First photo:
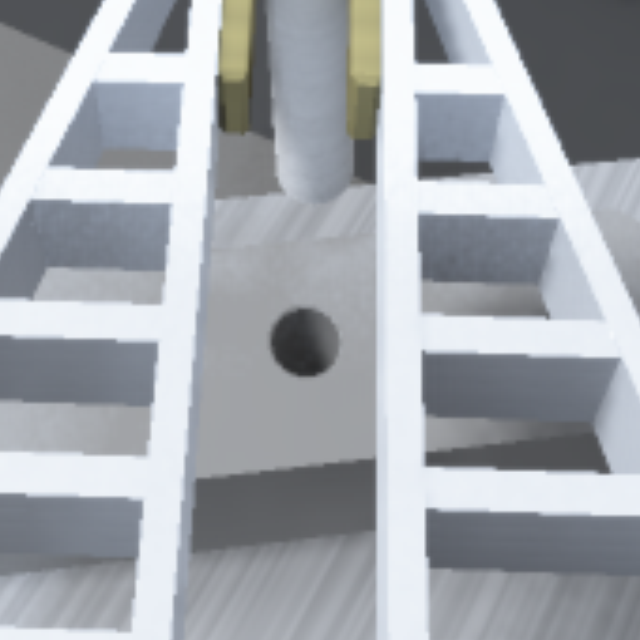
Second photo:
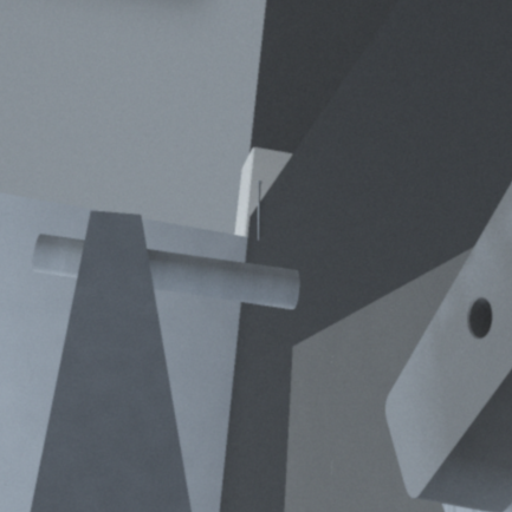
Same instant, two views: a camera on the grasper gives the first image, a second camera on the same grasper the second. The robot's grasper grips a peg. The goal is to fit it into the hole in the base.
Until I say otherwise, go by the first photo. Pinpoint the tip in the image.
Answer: (315, 168)

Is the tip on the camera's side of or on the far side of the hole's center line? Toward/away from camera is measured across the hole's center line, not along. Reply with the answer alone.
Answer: Camera's side

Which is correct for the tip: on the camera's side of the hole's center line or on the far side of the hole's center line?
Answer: Camera's side

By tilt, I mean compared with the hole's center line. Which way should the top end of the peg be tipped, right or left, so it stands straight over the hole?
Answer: It should be tipped right.

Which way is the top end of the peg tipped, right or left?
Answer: It's tipped left.

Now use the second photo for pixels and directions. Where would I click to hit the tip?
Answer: (294, 289)

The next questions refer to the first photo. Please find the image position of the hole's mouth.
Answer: (306, 340)

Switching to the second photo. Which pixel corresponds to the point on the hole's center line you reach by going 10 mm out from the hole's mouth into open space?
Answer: (418, 306)

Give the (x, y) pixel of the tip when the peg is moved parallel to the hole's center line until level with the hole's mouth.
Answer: (481, 323)

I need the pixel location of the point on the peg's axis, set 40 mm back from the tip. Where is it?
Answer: (54, 255)

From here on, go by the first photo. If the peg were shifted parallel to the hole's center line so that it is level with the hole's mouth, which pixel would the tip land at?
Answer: (306, 353)

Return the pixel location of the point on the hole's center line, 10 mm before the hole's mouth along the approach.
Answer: (308, 285)

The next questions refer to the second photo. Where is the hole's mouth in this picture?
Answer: (479, 317)
